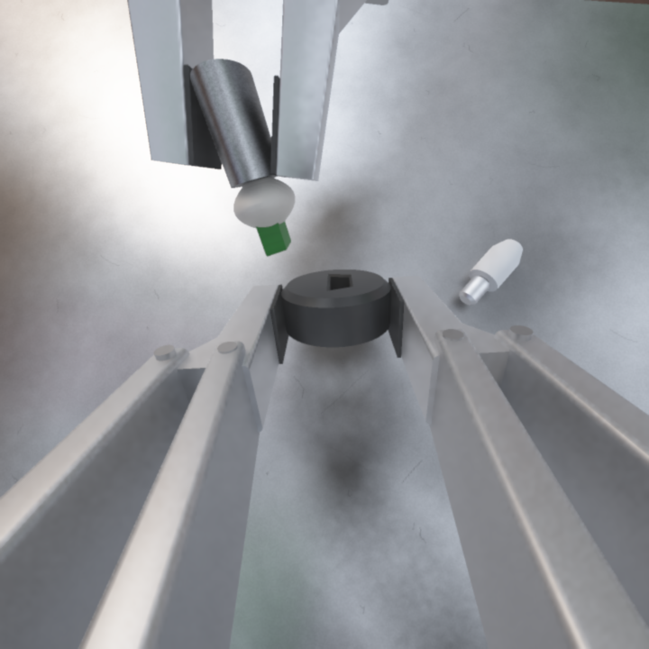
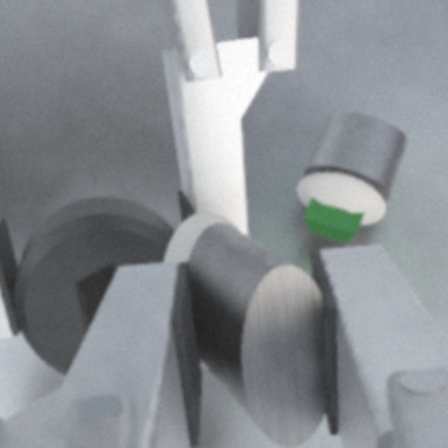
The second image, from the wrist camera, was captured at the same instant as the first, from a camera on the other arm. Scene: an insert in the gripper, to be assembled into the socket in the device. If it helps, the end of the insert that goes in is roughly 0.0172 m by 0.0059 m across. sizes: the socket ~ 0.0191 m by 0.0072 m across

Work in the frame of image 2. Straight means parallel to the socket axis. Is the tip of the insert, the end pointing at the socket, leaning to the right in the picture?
No
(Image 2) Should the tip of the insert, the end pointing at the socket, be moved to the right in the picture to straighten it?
Yes
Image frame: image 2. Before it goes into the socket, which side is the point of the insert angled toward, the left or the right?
It's angled toward the left.
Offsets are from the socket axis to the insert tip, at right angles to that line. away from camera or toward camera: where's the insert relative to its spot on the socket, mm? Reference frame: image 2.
toward camera, 11.0 mm
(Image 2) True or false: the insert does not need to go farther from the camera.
False
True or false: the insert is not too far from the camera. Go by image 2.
True
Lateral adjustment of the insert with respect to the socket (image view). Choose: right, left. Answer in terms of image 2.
Left
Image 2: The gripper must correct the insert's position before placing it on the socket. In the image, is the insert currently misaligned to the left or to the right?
To the right
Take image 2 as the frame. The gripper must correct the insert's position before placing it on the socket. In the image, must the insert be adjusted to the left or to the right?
To the left
